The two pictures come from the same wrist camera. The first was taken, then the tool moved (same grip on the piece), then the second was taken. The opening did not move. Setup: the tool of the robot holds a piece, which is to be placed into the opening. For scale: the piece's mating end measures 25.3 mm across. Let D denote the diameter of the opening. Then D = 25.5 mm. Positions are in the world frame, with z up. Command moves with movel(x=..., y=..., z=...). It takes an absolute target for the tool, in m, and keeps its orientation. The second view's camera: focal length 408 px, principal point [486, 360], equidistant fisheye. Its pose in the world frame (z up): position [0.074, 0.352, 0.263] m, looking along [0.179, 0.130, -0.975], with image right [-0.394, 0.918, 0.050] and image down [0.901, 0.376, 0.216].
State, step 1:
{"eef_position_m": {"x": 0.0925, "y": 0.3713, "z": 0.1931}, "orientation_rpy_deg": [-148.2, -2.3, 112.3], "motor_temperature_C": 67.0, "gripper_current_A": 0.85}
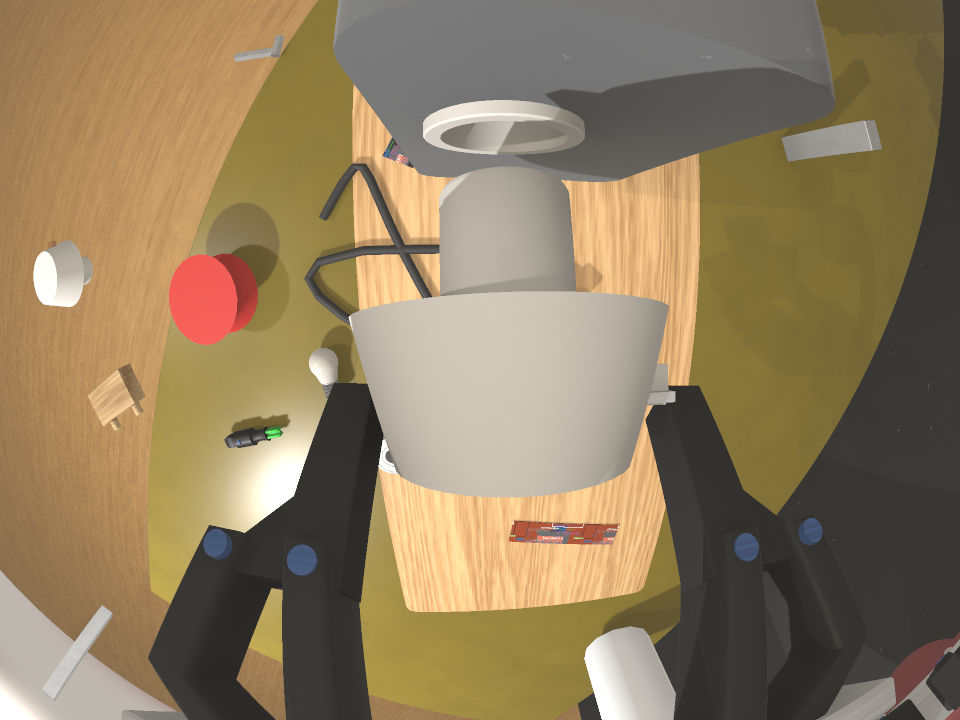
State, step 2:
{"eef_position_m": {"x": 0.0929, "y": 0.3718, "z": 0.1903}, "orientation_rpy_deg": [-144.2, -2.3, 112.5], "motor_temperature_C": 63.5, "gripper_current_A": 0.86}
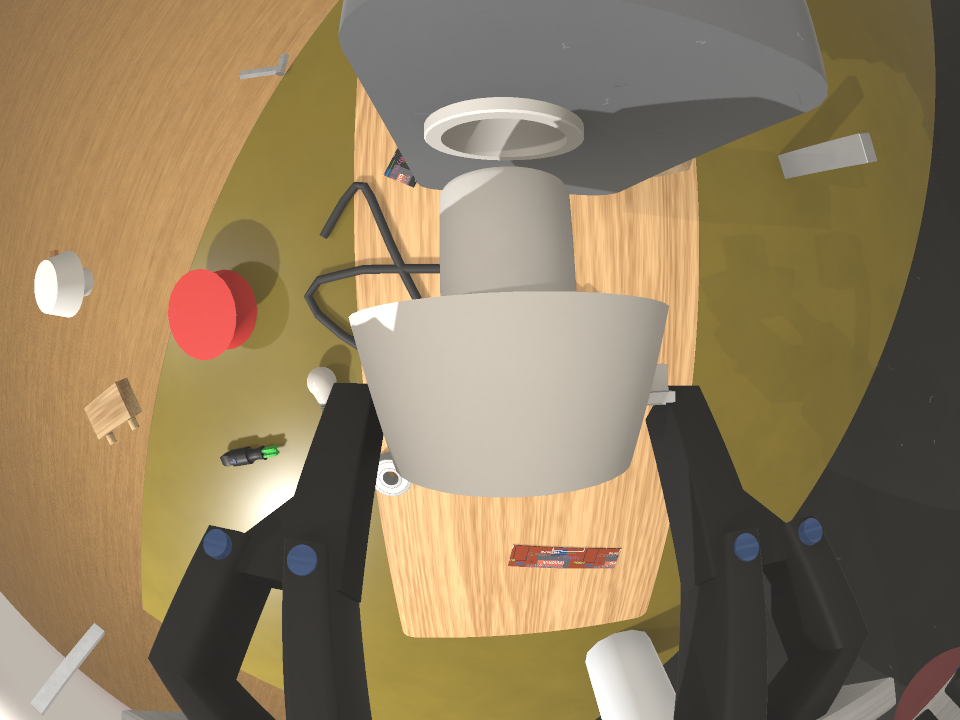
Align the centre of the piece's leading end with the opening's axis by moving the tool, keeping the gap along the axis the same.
movel(x=0.0929, y=0.3719, z=0.1883)
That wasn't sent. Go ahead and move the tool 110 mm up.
movel(x=0.0929, y=0.3718, z=0.3003)
